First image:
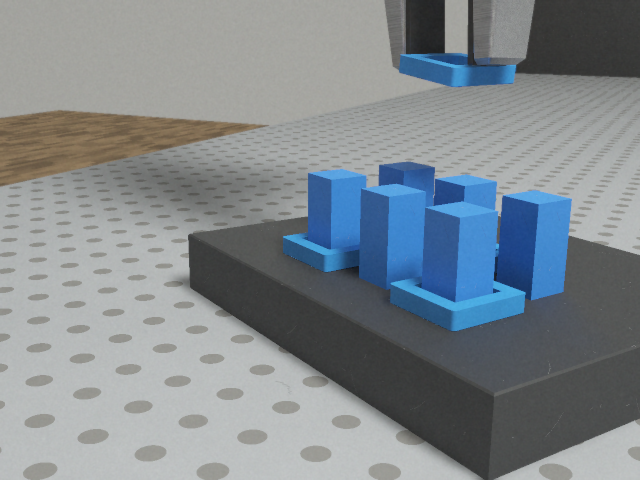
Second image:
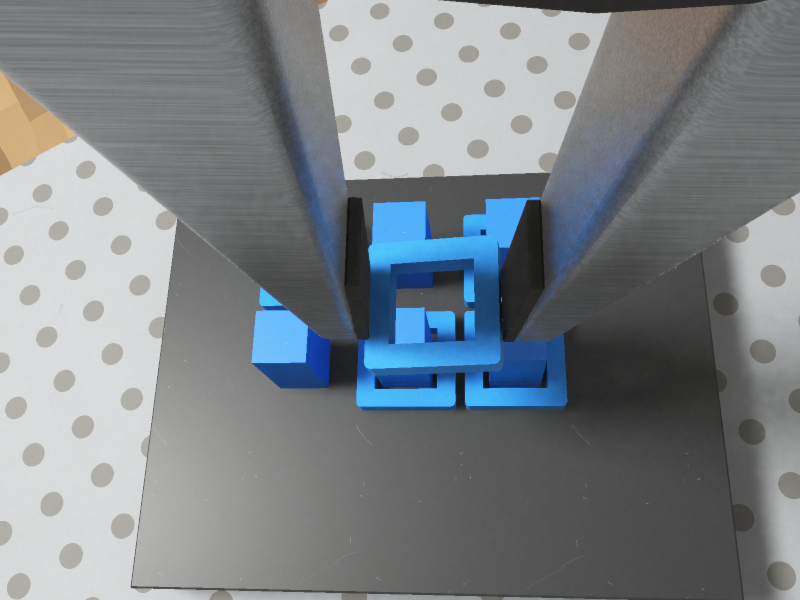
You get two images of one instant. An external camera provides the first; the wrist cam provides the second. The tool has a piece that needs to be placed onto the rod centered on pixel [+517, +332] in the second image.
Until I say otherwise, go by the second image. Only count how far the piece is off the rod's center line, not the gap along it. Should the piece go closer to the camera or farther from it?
Farther
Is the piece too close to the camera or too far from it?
Too close
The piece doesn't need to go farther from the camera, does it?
Yes, it does.
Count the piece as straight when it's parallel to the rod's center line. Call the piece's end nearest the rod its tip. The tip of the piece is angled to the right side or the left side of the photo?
It is angled to the right side.
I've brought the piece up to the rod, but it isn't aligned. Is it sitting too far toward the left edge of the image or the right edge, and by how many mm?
The left edge, 18.3 mm
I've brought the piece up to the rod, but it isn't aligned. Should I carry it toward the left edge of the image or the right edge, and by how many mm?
The right edge, 18.3 mm
